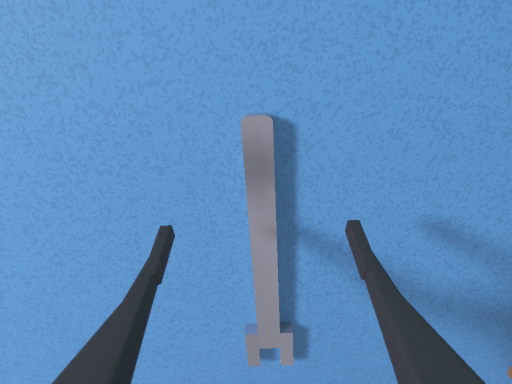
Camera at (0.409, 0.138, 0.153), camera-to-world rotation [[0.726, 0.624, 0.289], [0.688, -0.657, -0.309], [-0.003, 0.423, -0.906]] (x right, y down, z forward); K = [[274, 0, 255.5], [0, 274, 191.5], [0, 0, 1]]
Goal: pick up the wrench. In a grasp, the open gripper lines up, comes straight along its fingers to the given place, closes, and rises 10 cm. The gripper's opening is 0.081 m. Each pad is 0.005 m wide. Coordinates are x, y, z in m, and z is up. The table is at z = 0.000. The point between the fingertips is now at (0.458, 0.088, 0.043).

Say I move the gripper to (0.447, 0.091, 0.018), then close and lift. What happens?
The fingers miss it, and close on air.
